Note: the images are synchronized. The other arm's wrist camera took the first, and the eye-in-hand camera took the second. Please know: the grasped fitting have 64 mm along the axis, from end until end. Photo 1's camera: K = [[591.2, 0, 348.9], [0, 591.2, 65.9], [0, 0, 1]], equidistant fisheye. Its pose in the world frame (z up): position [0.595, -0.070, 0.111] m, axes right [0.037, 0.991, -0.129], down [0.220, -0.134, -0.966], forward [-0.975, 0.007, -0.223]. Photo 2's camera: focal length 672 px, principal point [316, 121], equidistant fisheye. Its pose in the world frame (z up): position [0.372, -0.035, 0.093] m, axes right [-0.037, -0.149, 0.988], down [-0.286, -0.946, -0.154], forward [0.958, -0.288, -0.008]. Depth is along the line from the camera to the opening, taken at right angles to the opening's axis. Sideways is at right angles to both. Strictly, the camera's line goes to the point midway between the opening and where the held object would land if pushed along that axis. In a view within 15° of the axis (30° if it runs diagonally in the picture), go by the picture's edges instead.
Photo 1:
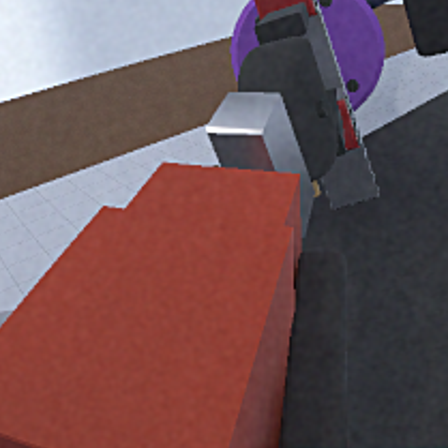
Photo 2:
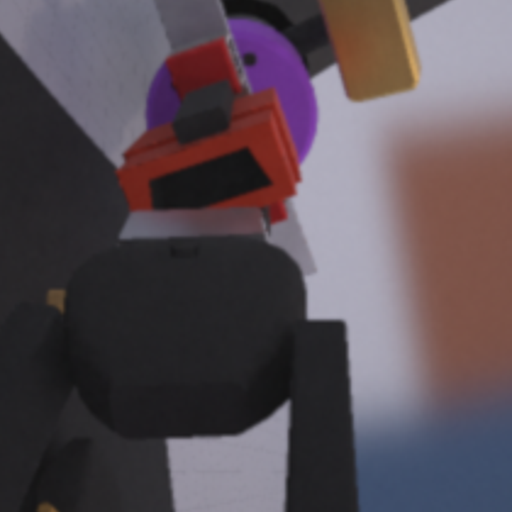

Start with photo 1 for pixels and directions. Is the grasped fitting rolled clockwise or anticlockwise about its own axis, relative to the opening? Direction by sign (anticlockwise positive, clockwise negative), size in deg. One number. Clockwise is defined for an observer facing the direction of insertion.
-17
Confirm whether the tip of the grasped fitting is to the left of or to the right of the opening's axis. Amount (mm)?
2.6 mm left
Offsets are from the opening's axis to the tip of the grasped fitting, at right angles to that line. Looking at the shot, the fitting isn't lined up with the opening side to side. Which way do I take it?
Right
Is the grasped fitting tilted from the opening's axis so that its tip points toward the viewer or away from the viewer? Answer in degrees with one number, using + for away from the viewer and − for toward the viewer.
+4
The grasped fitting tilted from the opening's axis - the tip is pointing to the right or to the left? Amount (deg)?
2° right
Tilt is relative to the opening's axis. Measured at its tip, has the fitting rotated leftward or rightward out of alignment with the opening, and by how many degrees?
Rightward, 2°
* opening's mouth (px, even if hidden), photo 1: [237, 283]
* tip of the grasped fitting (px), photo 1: [258, 193]
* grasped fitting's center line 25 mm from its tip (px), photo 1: [280, 135]
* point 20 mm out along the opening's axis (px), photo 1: [263, 217]
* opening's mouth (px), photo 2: [205, 184]
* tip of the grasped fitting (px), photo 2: [197, 233]
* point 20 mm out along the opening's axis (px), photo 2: [196, 209]
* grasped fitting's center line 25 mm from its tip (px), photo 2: [191, 280]
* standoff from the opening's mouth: 28.3 mm
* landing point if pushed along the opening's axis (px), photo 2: [209, 194]
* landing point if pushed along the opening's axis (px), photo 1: [220, 280]
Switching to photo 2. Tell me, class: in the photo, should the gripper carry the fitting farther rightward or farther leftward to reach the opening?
It should carry it farther leftward.
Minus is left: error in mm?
1.8 mm
